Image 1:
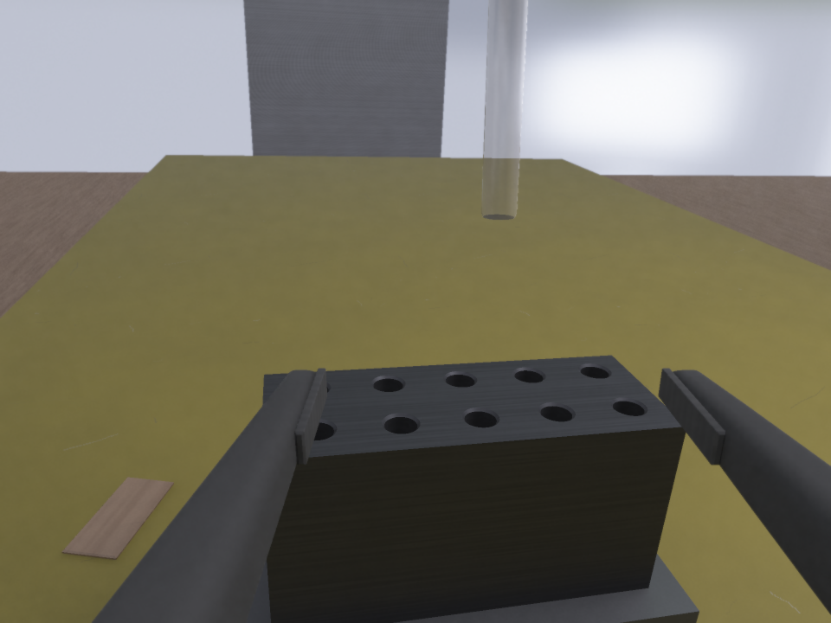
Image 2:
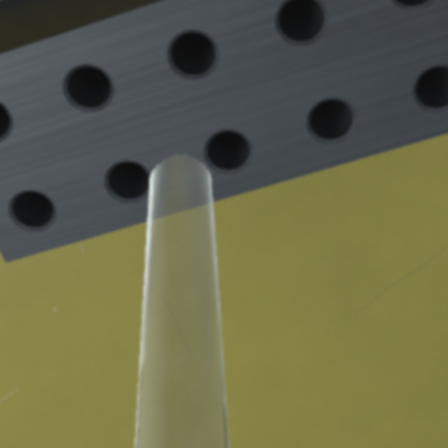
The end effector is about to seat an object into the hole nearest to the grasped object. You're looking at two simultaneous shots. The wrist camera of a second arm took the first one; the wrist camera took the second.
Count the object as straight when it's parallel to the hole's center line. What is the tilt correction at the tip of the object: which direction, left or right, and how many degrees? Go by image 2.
Right, 3°
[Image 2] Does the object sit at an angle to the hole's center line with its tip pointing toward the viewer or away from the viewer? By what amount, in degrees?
toward, 3°
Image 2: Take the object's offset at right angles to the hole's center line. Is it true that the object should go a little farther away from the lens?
Yes
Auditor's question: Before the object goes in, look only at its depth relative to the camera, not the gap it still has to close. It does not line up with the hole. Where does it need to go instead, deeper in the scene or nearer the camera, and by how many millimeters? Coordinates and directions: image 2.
Deeper in the scene, 1.2 mm
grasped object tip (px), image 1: x=498, y=217
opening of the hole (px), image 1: x=480, y=417
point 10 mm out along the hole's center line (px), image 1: x=483, y=387
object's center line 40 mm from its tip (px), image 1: x=506, y=46
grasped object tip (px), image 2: x=180, y=179
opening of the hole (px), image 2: x=193, y=55
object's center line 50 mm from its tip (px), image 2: x=182, y=442
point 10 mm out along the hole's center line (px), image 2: x=191, y=71
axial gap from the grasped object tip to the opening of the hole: 60.0 mm
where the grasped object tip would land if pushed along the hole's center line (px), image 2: x=193, y=49
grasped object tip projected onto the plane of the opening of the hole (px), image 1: x=480, y=419
